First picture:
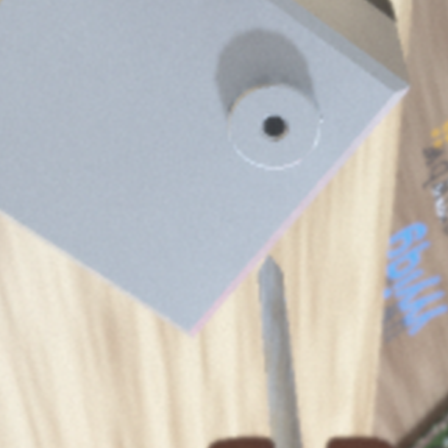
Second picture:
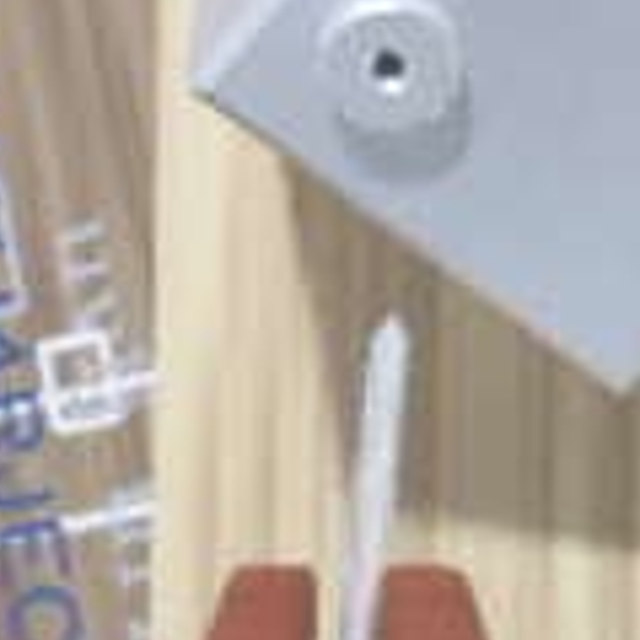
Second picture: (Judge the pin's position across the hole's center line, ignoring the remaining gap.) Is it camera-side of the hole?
No.
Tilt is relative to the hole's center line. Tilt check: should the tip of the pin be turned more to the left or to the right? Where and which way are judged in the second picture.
left
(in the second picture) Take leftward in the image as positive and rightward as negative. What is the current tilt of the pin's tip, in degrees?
-3.6°
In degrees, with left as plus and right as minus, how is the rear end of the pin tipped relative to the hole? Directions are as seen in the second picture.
+3.6°
